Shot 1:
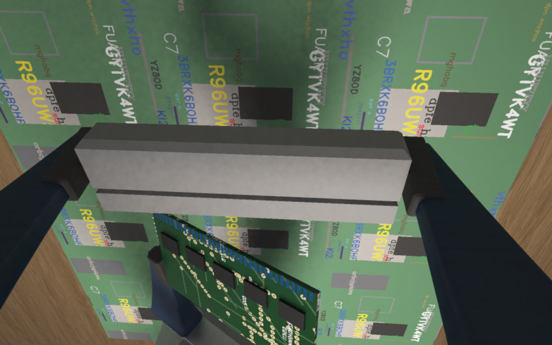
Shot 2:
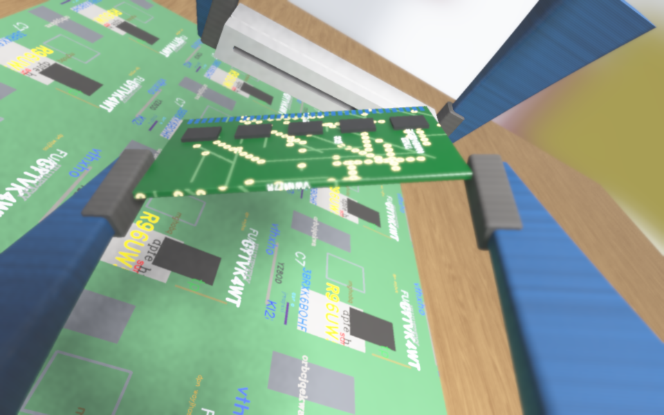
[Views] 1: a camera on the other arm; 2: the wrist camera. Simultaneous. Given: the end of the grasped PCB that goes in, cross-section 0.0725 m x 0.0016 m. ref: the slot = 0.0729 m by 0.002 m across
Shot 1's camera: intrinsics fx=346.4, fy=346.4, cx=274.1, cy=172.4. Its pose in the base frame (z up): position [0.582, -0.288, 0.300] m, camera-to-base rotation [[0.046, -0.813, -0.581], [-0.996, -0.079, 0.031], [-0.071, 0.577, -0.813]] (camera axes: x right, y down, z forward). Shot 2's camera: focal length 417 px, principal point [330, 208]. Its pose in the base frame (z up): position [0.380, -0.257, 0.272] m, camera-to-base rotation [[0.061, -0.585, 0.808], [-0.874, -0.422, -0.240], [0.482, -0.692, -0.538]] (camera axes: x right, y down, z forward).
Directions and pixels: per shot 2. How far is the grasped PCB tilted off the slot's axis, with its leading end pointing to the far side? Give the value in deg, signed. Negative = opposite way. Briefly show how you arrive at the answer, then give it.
If it were straight, the grasped PCB would be seen about 30° from end-on
It's seen about 20° from end-on
Its back end leans 30 - 20 = 10° to the near side, so its leading end points to the far side
So: 10

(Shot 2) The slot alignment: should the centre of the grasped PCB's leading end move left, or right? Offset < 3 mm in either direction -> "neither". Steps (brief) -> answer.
Leading end at [305, 115], slot at [334, 100]
Gap along the axis ≈ 18.6 mm
Pushed straight in, it lands at [310, 87]
Its miss has a component of 25.6 px left
Scale that way ≈ 2.98 px/mm
Offset = 25.6 / 2.98 = 8.6 mm
So: right

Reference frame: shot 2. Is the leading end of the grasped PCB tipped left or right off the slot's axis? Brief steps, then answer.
Leading end at [305, 115]
30 mm back along its center line: [304, 159]
If it were straight, that would be at [294, 175]
The difference has a component of 8.0 px right
At about 4.13 px/mm, that's 8.0 / 4.13 = 1.9 mm
Its back end leans asin(1.9 / 30) = 4° that way, so its leading end points left
So: left

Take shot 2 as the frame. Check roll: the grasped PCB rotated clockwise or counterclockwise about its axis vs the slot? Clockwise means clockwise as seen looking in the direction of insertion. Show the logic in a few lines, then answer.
Across its leading end, its midline runs from [189, 121] to [421, 108]
Matched to the slot, that would run from [192, 59] to [402, 162]
So it's rolled about 31° counterclockwise
So: counterclockwise

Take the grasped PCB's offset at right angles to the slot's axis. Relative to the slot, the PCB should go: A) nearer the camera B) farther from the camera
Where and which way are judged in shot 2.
B
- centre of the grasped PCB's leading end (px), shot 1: [222, 242]
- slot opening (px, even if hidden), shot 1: [246, 202]
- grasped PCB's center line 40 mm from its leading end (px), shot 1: [231, 321]
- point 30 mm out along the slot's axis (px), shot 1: [252, 263]
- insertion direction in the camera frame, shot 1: [-0.02, -0.77, -0.64]
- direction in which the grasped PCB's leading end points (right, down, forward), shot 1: [-0.01, -0.87, -0.50]
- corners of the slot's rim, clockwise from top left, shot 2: [237, 47], [422, 142], [418, 146], [235, 52]
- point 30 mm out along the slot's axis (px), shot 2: [330, 149]
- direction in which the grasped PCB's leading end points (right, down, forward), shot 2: [-0.04, -0.54, 0.84]
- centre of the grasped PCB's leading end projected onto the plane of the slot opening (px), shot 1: [215, 202]
